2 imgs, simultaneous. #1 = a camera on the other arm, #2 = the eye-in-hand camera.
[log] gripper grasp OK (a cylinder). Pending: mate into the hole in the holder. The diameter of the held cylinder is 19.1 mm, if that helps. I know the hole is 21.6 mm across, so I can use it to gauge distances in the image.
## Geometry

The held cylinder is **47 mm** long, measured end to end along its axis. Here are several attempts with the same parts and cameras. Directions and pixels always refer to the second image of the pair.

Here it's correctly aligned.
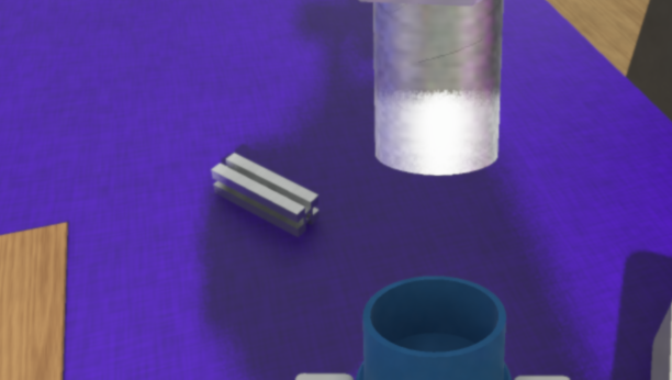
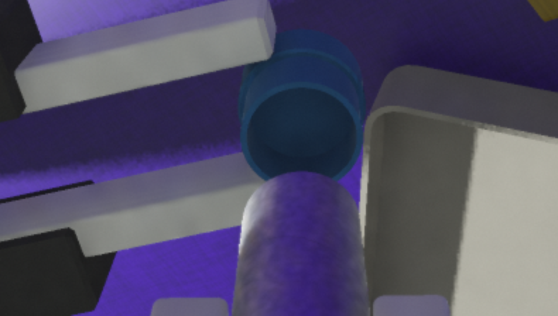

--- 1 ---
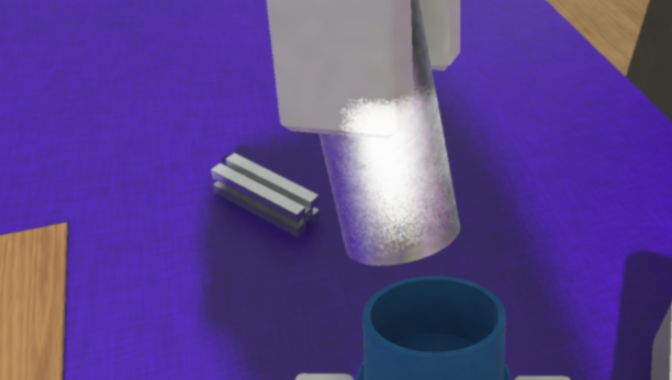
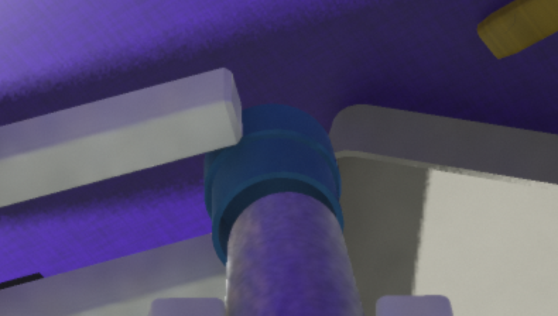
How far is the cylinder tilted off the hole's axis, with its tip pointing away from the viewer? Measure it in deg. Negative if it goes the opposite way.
11
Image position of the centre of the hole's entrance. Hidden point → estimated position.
(278, 230)

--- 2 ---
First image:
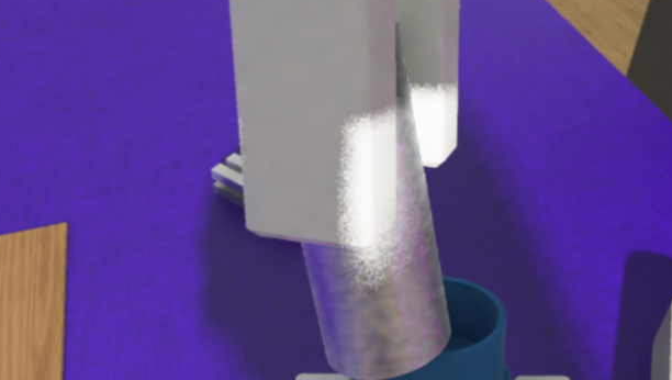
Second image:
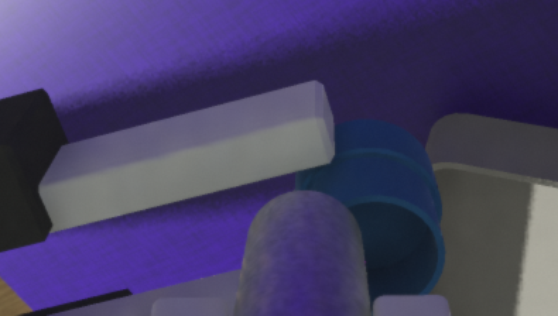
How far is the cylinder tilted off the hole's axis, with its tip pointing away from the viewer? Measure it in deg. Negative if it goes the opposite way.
10
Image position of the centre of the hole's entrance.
(374, 257)

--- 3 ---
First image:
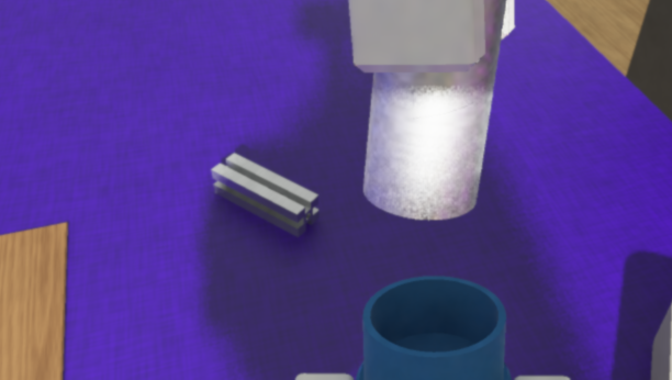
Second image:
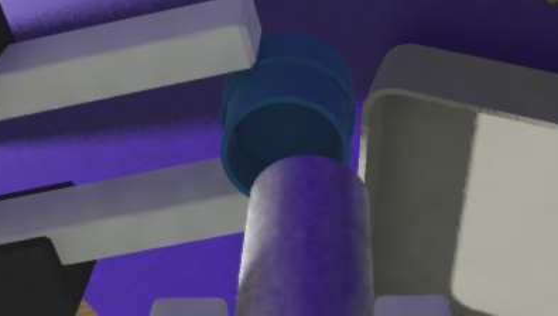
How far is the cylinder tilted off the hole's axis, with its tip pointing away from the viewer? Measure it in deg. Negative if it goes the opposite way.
-7
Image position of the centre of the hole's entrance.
(285, 153)

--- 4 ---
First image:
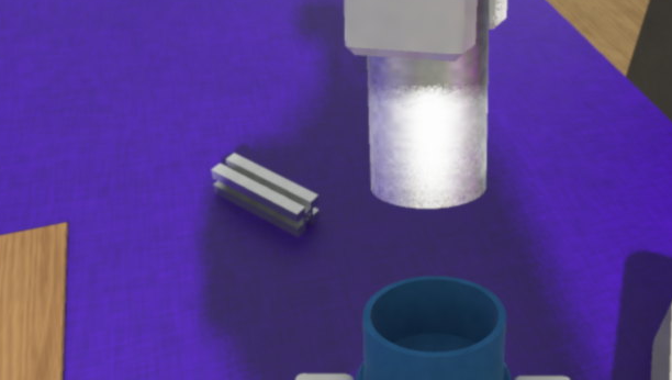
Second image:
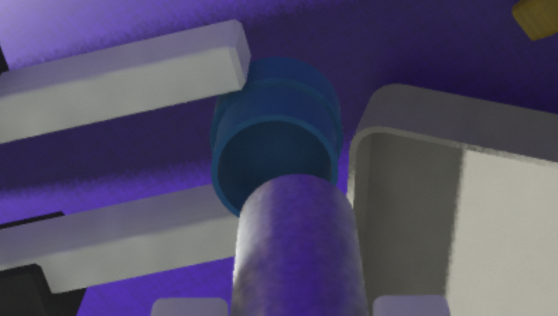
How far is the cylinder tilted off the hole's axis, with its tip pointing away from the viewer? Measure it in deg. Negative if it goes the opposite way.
1
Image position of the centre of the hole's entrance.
(274, 172)

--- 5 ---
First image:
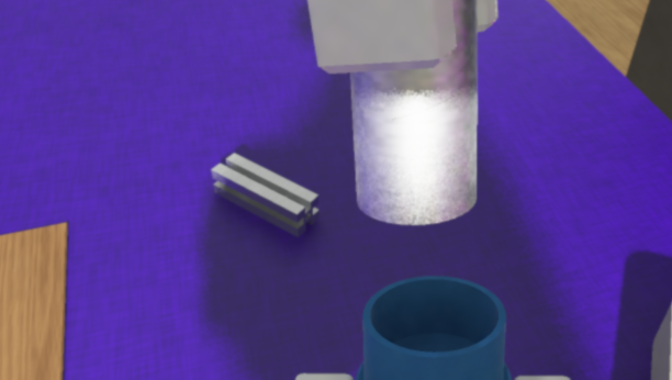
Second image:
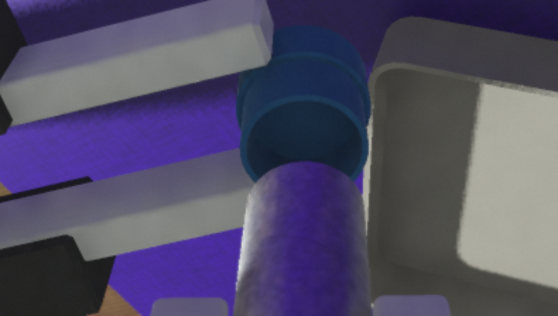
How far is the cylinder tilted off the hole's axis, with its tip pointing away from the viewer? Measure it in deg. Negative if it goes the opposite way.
1
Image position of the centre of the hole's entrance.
(304, 149)
